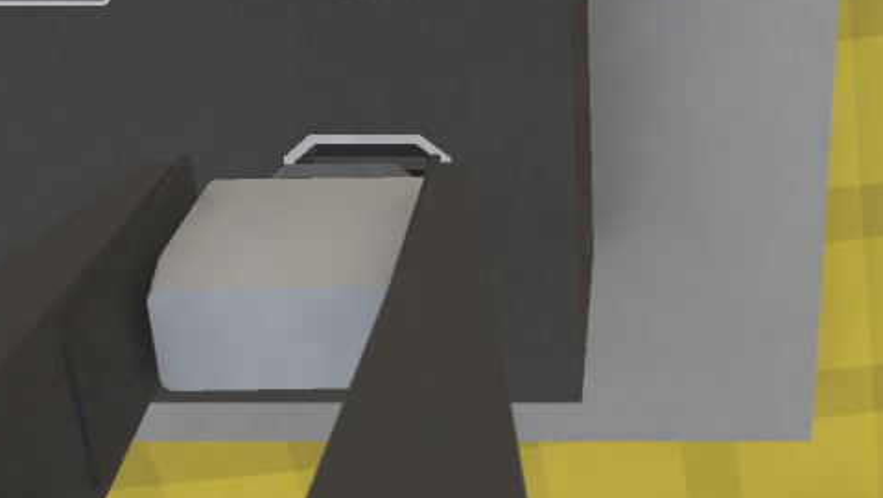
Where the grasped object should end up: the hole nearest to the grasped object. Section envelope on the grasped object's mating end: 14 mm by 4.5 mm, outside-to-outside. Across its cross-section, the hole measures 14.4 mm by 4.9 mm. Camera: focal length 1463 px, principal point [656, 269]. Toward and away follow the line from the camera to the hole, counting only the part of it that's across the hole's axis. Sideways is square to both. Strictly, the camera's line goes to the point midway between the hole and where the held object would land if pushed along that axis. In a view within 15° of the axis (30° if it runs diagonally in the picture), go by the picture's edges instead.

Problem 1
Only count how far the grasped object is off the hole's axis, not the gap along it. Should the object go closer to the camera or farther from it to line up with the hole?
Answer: Farther

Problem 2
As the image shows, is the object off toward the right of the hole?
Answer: No

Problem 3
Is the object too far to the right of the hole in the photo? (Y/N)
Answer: N

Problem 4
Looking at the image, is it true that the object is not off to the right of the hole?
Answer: Yes

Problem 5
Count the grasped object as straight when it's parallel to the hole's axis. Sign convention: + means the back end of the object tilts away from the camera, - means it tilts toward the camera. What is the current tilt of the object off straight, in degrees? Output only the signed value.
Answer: -4

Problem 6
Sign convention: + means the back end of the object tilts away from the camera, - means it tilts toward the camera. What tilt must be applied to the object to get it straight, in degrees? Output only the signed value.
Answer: +4

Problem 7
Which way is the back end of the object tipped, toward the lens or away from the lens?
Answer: Toward the lens
